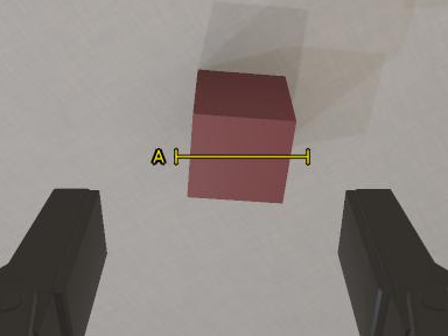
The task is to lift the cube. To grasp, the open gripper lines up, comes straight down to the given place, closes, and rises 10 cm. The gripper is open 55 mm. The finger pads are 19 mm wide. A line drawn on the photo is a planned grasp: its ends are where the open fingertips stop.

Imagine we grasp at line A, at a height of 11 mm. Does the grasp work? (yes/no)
yes
